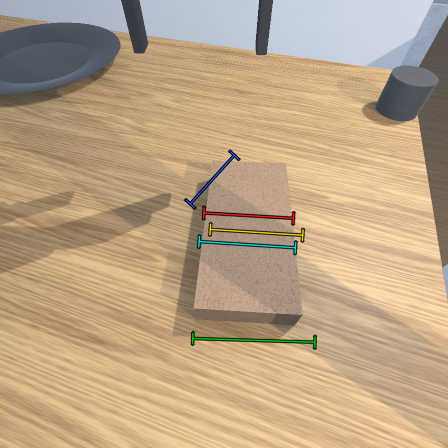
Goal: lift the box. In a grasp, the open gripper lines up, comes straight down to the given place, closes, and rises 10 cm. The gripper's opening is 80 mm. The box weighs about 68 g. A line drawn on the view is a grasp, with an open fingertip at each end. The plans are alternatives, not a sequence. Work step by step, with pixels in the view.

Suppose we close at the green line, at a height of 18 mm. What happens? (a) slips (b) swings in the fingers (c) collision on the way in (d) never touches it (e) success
Open fingertips: [192, 338] and [314, 342]
Way in: clear.
Between the pads: nothing. They close 8 mm to the side of it.
Answer: d

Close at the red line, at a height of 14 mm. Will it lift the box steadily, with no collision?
Open fingertips: [203, 212] and [293, 218]
Way in: clear.
The fingers overlap it by 10 mm from their tips.
Width at the pads: 72 mm
Once gripped, the pads press on it head-on.
Weight: about 68 g
Center of mass: [247, 230], 15 mm horizontally from the middle of where it's gripped
The pads can hold that.
Answer: Yes

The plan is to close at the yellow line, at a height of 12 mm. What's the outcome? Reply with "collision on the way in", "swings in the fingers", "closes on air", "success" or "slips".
Open fingertips: [210, 229] and [302, 235]
Way in: a finger hits the box at [207, 228].
Answer: collision on the way in

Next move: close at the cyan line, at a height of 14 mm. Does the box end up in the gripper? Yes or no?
Open fingertips: [199, 241] and [295, 247]
Way in: clear.
The fingers overlap it by 11 mm from their tips.
Width at the pads: 72 mm
Once gripped, the pads press on it head-on.
Weight: about 68 g
Center of mass: [247, 230], 15 mm horizontally from the middle of where it's gripped
The pads can hold that.
Answer: Yes
